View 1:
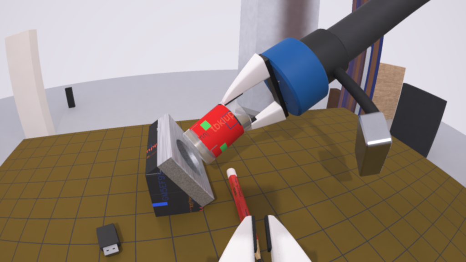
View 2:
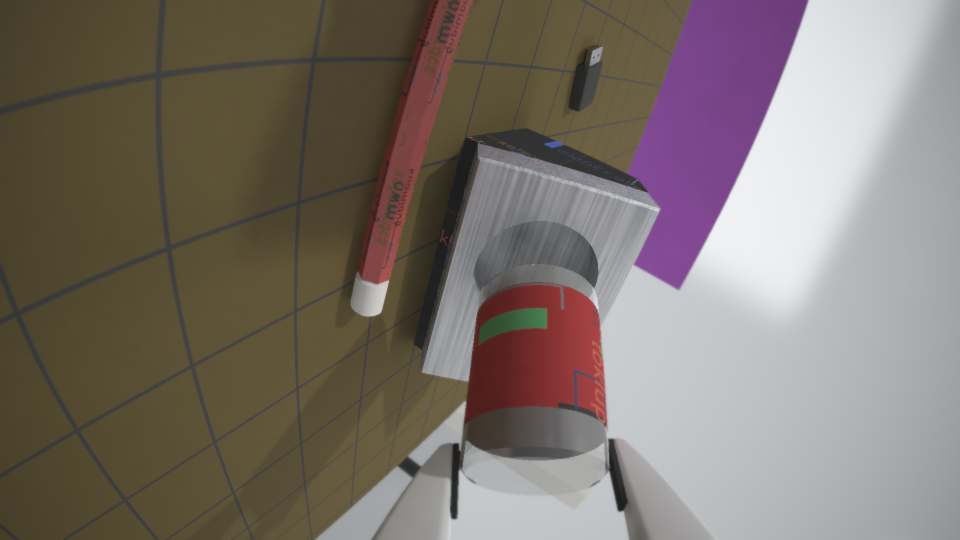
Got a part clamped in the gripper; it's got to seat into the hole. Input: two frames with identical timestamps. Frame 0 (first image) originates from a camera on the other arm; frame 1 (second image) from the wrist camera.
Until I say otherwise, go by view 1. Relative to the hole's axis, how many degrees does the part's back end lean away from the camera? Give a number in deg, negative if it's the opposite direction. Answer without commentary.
+14
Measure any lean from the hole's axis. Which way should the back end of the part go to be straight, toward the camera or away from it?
Toward the camera, by 14°.
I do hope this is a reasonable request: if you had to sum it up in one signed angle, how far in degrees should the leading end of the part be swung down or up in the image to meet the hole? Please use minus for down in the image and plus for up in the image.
+7°
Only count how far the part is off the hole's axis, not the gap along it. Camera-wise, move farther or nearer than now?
Nearer
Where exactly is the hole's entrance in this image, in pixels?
(189, 157)
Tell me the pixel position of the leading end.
(194, 150)
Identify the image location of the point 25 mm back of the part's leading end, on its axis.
(212, 135)
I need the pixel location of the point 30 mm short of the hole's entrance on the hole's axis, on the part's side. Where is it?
(212, 141)
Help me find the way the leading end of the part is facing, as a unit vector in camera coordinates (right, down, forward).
[-0.73, 0.65, -0.22]
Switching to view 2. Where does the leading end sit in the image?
(538, 301)
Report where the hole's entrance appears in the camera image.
(536, 277)
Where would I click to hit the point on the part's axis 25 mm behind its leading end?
(537, 360)
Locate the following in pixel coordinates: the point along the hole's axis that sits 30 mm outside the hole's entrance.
(546, 329)
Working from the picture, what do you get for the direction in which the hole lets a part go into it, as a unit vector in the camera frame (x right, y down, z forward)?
[0.00, -0.54, 0.84]
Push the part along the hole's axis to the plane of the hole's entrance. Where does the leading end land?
(535, 288)
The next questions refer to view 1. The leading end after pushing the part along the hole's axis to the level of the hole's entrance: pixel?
(188, 154)
